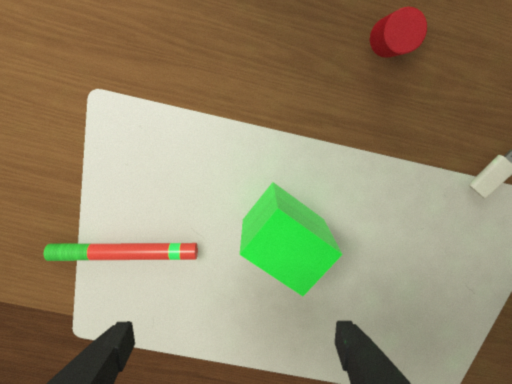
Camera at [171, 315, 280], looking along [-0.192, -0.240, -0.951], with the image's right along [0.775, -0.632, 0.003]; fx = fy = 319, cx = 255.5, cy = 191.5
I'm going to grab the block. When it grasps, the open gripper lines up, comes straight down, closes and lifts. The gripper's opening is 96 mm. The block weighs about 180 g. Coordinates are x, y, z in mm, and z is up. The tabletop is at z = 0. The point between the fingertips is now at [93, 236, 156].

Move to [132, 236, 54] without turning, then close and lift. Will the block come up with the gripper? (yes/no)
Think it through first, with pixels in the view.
Open fingertips: [218, 208] and [345, 208]
Their height above the table: 54 mm
Way in: clear.
The fingers overlap it by 14 mm from their tips.
They meet a corner or a slope.
That's too steep for friction to hold.
Answer: no
